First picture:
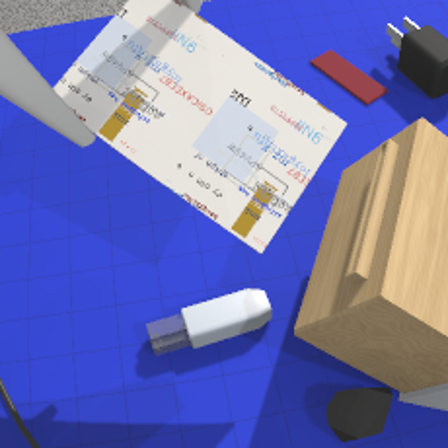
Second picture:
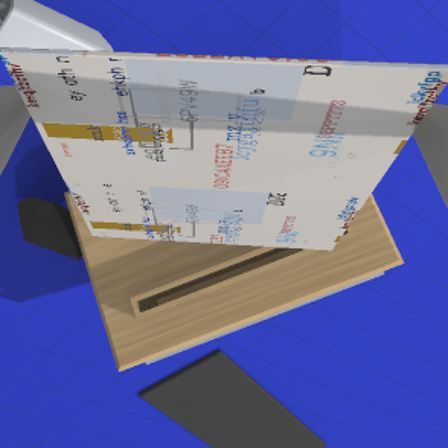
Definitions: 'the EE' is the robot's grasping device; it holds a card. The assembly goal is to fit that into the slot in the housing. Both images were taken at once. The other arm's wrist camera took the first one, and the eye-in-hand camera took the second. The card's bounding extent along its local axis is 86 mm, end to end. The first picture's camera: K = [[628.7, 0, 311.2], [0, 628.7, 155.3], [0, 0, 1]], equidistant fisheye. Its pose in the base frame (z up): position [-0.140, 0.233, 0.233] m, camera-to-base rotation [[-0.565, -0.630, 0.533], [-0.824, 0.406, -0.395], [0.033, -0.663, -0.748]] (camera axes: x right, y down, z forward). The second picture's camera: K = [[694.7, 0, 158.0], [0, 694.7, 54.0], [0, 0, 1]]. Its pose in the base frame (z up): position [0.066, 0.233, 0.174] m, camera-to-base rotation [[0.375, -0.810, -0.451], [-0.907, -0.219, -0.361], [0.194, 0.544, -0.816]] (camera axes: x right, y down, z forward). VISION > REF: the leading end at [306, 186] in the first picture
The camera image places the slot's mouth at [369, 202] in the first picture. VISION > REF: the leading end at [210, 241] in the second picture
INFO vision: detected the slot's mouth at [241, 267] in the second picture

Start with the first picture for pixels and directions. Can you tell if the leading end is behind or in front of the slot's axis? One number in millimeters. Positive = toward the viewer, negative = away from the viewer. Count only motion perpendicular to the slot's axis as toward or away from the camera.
-2.5
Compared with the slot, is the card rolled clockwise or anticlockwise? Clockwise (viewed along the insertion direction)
clockwise
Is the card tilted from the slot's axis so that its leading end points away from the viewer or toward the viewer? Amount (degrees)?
toward, 12°
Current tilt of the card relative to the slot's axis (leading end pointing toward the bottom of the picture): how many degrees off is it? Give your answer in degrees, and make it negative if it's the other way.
1
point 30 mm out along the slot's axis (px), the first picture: [299, 153]
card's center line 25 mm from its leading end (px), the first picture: [244, 142]
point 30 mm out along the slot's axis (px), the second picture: [237, 263]
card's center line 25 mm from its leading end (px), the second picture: [212, 209]
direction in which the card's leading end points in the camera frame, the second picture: [0.05, 0.49, 0.87]
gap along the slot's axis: 20.9 mm
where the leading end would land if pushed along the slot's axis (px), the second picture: [216, 246]
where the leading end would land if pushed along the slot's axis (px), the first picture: [354, 219]
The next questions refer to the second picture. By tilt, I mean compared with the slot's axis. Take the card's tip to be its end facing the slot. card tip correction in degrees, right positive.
5
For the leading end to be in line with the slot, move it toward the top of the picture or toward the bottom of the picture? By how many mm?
down, 5.1 mm
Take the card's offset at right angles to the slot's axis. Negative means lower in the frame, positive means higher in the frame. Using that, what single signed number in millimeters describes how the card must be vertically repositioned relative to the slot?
-5.1 mm
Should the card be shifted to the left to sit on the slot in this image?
No
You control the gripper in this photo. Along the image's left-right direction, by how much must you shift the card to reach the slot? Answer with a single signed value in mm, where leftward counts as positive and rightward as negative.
-6.1 mm
